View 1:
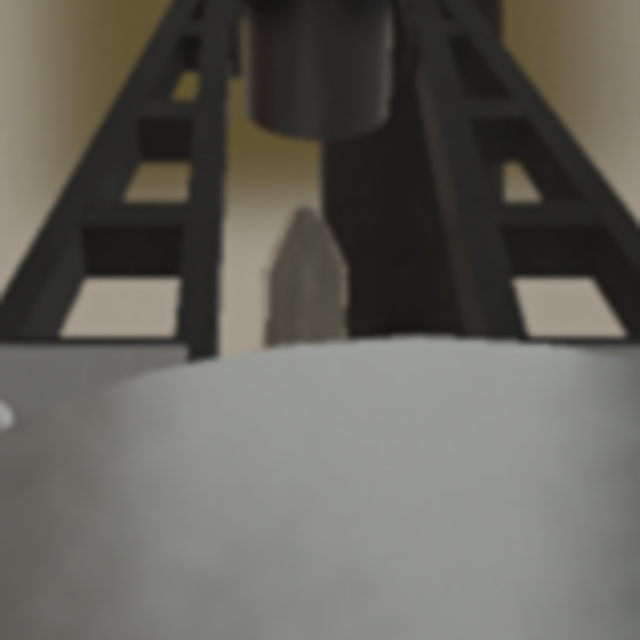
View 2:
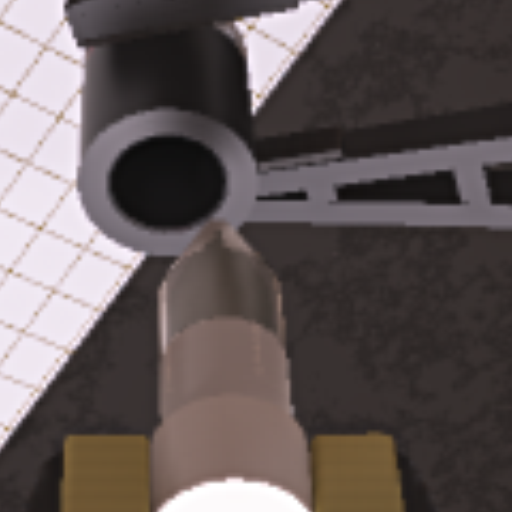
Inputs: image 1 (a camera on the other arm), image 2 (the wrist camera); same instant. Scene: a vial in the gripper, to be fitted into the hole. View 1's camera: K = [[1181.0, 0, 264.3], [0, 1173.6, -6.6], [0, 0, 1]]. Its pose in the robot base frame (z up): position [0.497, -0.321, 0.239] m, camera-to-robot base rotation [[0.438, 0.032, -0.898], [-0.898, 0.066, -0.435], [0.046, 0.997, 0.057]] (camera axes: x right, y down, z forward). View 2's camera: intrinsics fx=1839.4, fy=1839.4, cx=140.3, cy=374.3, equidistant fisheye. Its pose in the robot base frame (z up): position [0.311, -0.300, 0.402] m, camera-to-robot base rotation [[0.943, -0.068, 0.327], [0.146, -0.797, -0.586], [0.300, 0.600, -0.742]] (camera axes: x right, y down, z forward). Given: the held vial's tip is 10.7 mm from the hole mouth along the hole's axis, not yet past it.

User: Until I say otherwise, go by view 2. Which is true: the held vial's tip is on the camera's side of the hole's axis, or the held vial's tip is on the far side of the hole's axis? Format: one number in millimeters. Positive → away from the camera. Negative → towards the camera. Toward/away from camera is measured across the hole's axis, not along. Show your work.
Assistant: View 2: leading end at (216, 230), hole at (167, 184)
View 1: leading end at (305, 204), hole at (315, 107)
Let g be the gap along the axis, d the offset away from view 2's camera, and s the offset to the right in view 2
s ≈ 4.4 mm
In view 2 it looks 4.2 mm out along the axis: 0.58 g + 0.81 d - 0.02 s = 4.2
In view 1 it looks 11.8 mm out along the axis: 0.9 g - 0.13 d + 0.42 s = 11.8
Solving: g = 10.7 mm, d = -2.4 mm
Final answer: -2.4
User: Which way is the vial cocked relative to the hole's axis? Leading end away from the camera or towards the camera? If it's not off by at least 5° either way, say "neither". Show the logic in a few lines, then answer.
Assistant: If it were straight, the vial would be seen about 37° from end-on
It's seen about 37° from end-on
Its back end leans 37 - 37 = 0°
Final answer: neither
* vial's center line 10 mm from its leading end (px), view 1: (304, 275)
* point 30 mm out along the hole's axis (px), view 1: (312, 313)
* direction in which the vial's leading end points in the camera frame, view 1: [0.00, -0.94, -0.35]
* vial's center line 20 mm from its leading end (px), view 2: (224, 377)
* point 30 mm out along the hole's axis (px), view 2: (170, 396)
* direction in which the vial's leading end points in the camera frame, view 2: [0.00, -0.66, 0.75]
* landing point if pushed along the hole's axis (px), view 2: (213, 162)
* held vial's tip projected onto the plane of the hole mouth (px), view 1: (306, 126)
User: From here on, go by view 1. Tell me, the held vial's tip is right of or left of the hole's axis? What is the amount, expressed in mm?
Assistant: left, 1.0 mm
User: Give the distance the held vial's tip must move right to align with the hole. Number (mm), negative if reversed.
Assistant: 1.0
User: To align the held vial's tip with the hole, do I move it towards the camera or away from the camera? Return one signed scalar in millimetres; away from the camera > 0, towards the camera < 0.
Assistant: 4.9
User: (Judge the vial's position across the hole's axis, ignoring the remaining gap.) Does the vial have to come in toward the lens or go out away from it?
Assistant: out
